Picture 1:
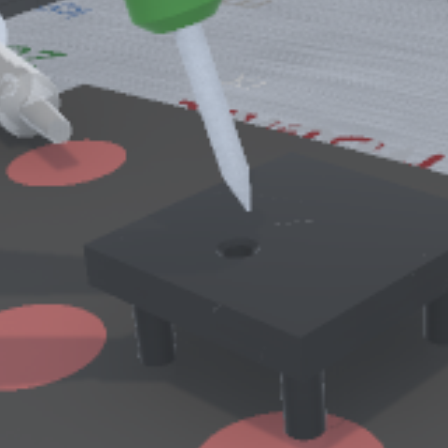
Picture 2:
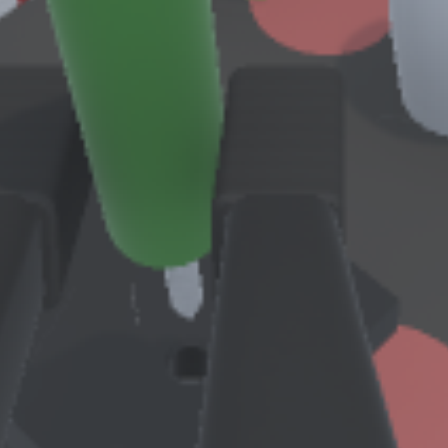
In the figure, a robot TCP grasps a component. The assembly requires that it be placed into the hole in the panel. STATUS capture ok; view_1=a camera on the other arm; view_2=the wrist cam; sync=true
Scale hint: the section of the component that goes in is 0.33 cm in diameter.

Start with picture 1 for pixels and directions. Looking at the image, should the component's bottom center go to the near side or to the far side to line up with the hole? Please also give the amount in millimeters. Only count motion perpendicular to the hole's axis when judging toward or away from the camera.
near side, 0.1 mm

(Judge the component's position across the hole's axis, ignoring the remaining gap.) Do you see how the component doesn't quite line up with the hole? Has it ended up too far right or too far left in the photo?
It's ended up too far right.

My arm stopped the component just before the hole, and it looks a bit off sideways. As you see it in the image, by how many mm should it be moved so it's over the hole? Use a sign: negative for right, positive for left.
+1.7 mm

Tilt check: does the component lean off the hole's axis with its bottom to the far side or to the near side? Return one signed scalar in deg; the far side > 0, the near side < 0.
-5

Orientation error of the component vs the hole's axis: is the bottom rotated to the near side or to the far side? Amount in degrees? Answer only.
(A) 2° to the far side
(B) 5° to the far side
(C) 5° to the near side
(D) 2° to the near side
C
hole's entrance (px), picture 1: (237, 248)
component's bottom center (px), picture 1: (249, 210)
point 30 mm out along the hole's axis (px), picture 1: (222, 6)
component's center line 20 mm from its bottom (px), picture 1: (195, 54)
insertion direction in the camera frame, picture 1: [-0.01, 0.86, 0.51]
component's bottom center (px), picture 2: (190, 316)
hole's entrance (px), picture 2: (191, 360)
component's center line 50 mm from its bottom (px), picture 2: (143, 67)
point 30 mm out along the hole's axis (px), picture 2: (194, 159)
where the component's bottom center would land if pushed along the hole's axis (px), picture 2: (189, 345)
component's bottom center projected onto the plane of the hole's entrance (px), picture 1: (251, 246)
